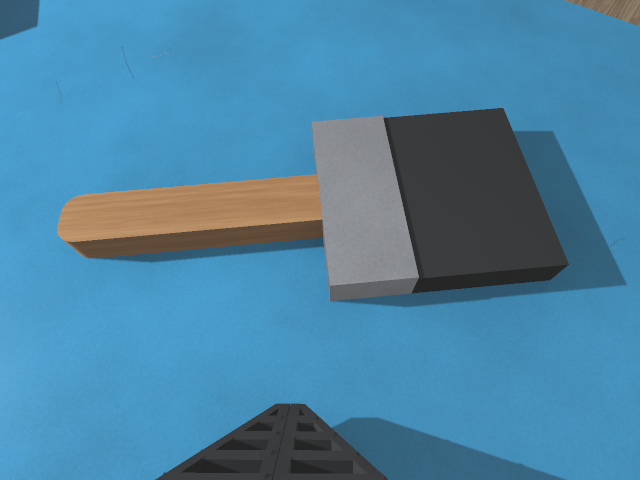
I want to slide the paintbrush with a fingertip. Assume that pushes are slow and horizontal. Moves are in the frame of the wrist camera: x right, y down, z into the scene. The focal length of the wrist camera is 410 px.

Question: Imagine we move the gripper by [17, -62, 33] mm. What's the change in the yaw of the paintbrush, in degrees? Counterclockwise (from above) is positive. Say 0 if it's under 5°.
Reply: 0

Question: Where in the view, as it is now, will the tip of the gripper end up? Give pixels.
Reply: [347, 194]

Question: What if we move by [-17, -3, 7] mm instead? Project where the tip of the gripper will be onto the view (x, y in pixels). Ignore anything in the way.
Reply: [230, 398]
